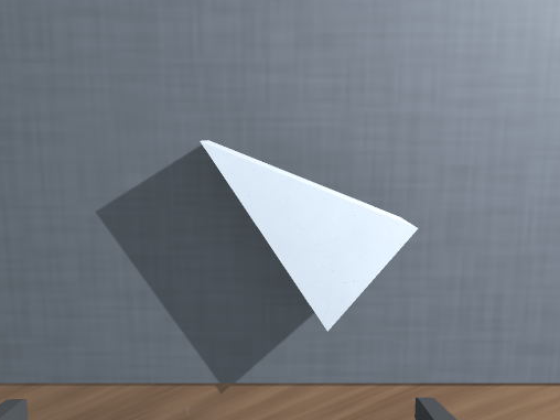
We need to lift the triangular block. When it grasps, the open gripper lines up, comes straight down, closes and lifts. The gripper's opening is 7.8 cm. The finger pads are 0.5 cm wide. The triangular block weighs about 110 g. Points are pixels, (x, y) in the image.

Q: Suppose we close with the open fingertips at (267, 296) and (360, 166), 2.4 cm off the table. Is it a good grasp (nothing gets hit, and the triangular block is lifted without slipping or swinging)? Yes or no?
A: Yes
